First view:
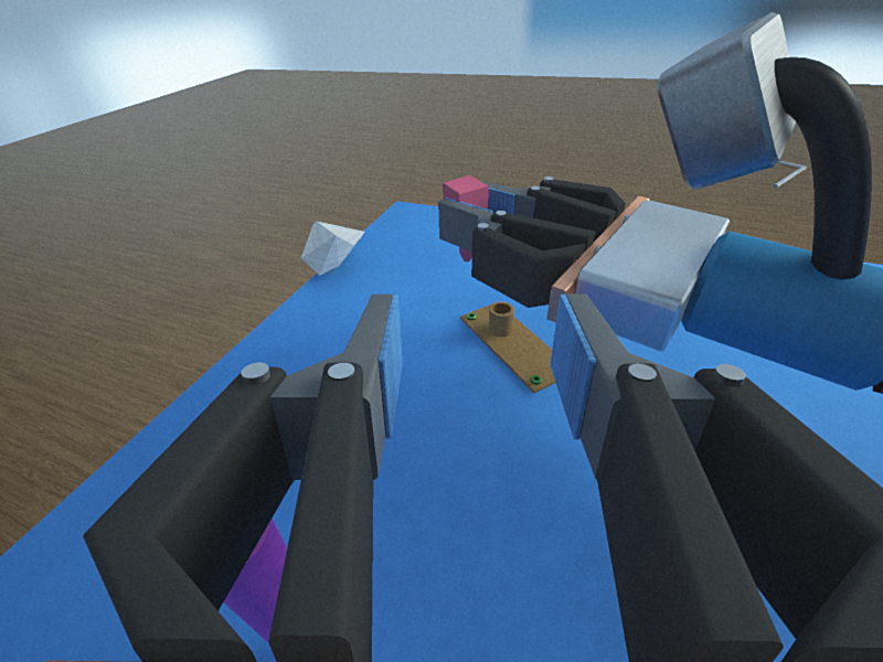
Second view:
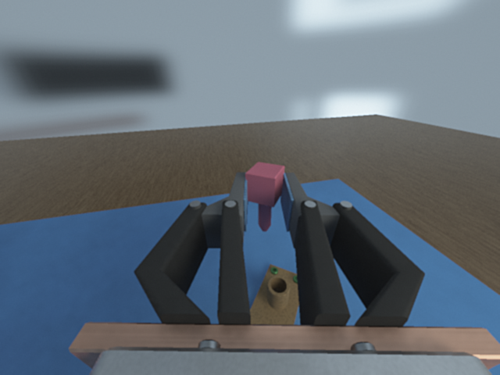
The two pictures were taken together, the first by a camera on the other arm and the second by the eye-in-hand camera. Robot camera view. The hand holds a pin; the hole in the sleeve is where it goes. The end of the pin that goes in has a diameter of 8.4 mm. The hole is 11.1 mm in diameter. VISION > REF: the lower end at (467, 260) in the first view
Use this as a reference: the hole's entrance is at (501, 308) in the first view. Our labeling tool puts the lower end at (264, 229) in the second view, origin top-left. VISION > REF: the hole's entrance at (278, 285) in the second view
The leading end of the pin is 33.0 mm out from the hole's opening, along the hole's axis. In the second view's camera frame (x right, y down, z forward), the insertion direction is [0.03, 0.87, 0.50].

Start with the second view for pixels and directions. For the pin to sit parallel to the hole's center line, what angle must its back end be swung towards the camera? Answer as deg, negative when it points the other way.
0
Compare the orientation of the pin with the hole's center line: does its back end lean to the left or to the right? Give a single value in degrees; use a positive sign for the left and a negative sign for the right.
0
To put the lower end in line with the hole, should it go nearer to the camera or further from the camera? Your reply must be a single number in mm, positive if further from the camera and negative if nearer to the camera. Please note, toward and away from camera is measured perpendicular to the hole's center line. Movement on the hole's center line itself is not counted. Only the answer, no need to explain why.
-17.3
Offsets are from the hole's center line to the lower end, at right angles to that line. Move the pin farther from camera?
No
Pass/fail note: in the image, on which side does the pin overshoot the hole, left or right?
Left
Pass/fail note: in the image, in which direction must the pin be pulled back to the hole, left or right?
Right
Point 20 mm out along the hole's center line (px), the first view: (502, 281)
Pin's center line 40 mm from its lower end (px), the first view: (465, 193)
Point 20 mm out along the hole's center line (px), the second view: (280, 265)
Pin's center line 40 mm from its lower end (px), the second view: (265, 177)
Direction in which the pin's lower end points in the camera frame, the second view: [0.03, 0.87, 0.50]
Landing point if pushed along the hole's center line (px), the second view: (264, 262)
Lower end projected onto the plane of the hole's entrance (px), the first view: (468, 306)
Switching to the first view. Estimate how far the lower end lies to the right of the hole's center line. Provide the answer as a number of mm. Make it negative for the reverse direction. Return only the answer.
-20.5
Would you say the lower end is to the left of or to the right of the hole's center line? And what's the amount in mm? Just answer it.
Left, 20.5 mm
